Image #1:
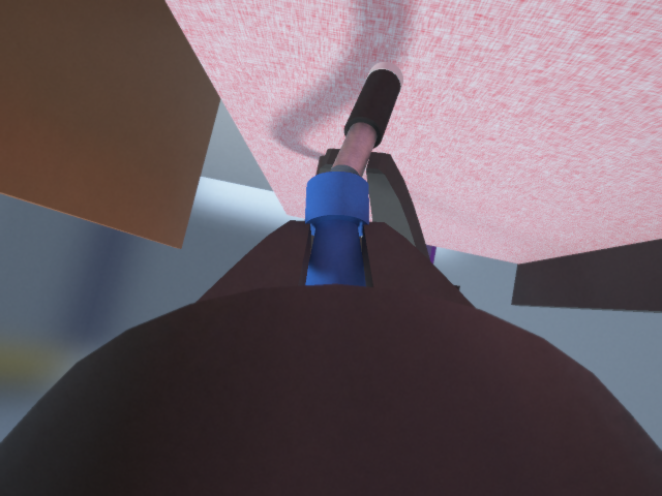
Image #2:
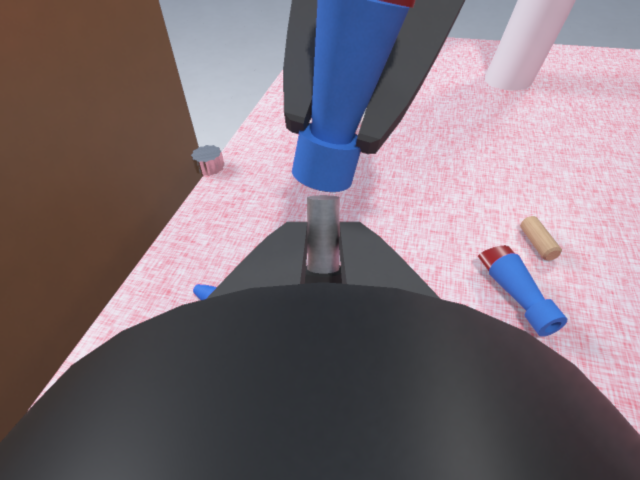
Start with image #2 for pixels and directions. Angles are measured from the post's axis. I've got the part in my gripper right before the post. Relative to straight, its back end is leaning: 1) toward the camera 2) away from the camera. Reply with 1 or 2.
1

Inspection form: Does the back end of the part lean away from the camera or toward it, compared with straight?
The back end leans 21° toward the camera.

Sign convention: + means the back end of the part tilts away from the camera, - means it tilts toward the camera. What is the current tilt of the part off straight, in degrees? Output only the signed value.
-21

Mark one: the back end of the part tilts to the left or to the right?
right

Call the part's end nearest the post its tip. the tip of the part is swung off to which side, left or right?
left

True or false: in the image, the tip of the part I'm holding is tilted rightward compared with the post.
False

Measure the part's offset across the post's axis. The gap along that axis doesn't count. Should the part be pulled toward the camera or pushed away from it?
pulled

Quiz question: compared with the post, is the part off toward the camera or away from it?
Away from it
